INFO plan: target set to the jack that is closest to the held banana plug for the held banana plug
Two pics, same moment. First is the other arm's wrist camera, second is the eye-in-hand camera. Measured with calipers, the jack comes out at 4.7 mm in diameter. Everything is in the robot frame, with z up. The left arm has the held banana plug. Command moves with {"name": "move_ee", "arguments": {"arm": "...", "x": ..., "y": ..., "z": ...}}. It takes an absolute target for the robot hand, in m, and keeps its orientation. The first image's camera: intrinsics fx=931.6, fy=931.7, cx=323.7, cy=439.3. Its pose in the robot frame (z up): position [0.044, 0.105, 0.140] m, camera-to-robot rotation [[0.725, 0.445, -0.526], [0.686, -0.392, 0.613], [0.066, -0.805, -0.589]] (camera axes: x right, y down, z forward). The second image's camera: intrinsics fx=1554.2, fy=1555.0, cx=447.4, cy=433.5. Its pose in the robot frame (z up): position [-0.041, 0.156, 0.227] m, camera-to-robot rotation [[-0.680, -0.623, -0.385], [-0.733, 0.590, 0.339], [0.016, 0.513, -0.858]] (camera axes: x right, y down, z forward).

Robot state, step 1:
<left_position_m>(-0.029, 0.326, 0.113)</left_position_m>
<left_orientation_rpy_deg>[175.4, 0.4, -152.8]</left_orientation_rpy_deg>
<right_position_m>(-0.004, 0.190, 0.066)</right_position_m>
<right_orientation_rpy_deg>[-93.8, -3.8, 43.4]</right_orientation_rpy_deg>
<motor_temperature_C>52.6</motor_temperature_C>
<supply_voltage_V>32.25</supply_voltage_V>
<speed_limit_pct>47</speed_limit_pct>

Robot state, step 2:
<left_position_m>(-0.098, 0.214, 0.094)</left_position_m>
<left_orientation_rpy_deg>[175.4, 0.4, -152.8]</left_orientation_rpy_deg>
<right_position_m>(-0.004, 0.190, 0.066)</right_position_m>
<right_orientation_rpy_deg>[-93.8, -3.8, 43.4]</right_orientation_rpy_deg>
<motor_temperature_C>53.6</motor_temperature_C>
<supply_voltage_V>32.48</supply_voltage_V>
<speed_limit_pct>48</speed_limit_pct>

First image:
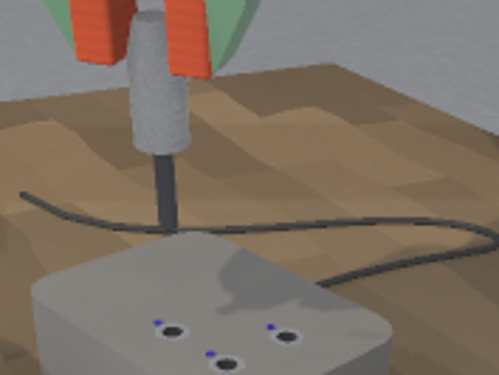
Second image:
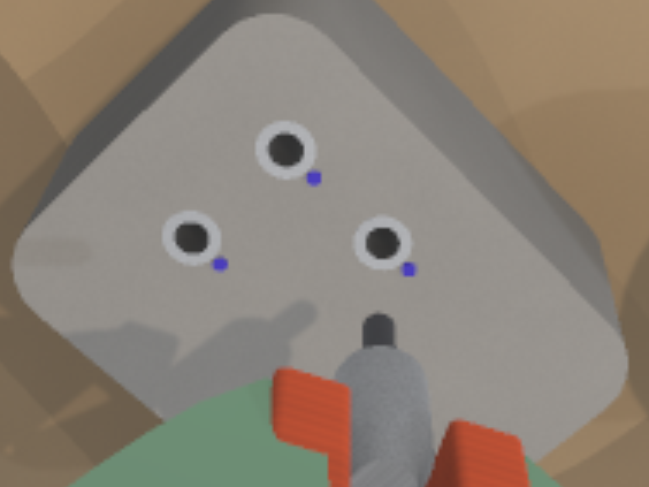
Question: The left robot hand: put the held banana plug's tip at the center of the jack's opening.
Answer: {"name": "move_ee", "arguments": {"arm": "left", "x": -0.098, "y": 0.214, "z": 0.069}}
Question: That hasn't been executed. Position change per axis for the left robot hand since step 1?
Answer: (-0.069, -0.112, -0.019)
